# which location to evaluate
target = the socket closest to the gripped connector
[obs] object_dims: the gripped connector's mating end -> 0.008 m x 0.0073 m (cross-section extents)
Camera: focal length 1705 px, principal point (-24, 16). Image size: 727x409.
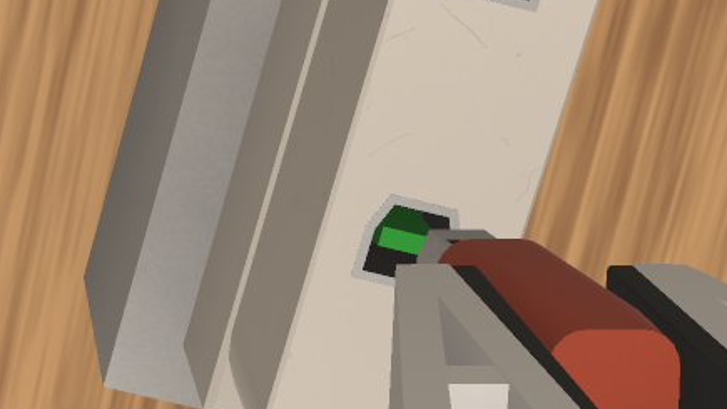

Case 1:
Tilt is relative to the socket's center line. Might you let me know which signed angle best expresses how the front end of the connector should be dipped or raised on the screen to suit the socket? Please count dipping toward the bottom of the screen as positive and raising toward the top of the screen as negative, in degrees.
-6°
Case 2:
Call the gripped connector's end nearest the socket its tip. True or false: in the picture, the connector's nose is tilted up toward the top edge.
False
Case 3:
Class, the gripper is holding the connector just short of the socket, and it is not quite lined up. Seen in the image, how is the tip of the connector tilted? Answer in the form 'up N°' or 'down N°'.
down 6°
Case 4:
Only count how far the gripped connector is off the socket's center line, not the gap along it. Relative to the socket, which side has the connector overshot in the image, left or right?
Right
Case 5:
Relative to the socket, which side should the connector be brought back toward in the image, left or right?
Left
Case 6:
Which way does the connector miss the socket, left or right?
right
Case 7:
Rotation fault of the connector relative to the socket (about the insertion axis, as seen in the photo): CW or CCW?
CCW
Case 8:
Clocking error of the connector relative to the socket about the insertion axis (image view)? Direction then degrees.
CCW 14 deg
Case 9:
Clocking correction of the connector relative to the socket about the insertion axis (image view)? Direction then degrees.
CW 14 deg
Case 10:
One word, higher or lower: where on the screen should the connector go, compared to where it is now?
lower
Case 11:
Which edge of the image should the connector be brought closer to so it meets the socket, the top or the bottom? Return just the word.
bottom
